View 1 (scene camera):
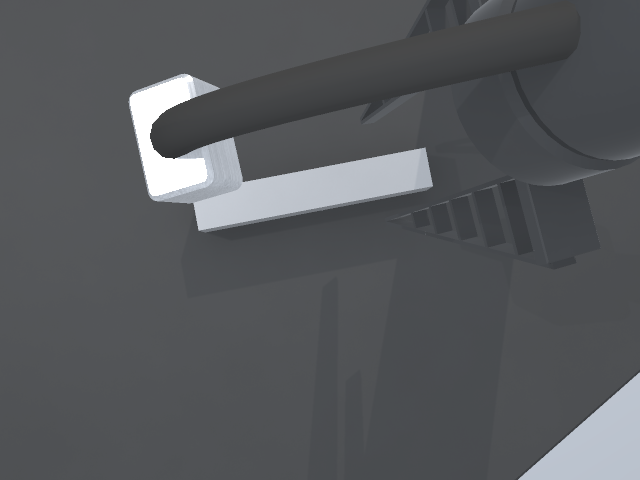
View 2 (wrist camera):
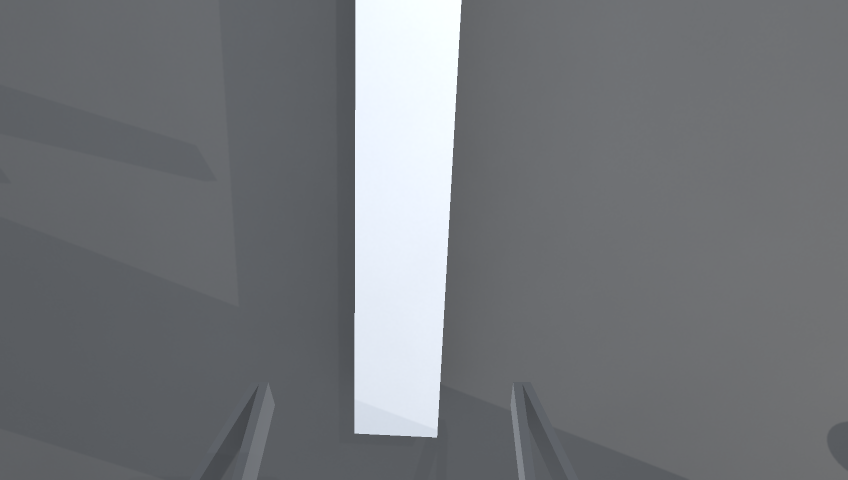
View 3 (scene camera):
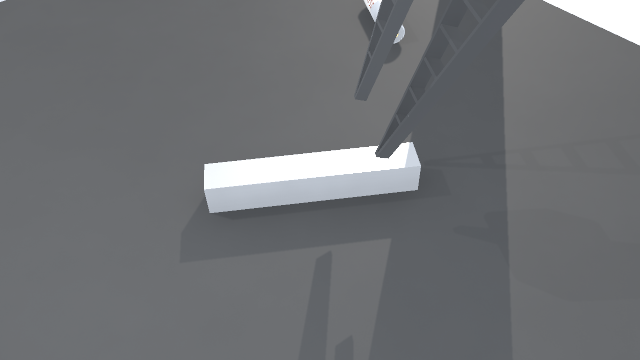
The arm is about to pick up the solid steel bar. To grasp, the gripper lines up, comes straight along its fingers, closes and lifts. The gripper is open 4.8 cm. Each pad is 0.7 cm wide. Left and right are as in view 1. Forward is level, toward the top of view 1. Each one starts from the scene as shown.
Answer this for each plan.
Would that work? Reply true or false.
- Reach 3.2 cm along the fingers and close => true
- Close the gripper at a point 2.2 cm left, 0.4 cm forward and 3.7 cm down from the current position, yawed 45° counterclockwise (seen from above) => false
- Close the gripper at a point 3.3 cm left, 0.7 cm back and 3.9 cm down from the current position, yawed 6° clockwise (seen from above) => true
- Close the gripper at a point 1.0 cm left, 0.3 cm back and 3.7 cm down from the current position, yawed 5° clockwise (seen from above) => true
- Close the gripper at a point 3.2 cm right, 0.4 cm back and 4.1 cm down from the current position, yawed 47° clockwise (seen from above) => false
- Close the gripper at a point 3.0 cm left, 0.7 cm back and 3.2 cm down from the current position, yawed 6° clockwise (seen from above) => true
